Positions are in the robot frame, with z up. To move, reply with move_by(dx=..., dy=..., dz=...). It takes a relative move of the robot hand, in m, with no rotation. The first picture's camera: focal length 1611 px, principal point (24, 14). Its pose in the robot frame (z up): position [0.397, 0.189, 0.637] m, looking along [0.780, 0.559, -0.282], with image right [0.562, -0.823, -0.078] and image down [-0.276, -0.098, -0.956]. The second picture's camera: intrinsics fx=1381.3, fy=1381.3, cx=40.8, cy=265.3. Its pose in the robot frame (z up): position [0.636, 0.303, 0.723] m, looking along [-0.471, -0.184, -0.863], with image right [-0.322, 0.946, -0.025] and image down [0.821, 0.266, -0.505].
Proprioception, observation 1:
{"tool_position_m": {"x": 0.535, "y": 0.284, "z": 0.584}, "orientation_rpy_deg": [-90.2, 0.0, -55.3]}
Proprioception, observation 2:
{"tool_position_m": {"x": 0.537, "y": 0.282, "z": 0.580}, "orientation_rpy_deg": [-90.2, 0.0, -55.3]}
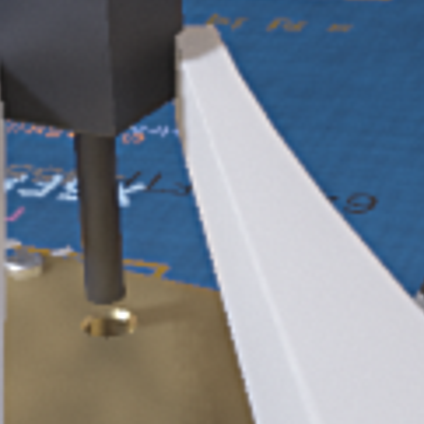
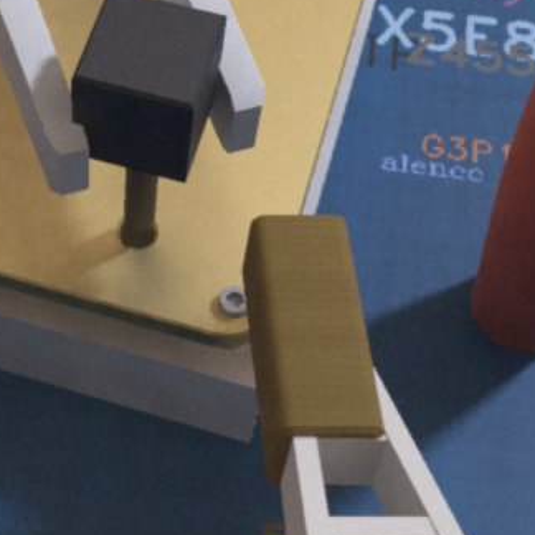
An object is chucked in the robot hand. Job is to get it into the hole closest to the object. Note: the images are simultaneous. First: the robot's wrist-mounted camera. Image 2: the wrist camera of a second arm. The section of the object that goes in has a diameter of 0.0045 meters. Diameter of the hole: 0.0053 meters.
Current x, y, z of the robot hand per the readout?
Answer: {"x": 0.537, "y": 0.282, "z": 0.580}

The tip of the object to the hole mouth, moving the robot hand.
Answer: move_by(dx=0.000, dy=0.000, dz=-0.003)

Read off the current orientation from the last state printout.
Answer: [-90.2, 0.0, -55.3]

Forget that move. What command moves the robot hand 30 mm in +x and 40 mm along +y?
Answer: move_by(dx=0.030, dy=0.040, dz=0.000)

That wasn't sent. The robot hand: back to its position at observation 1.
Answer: move_by(dx=-0.002, dy=0.002, dz=0.004)
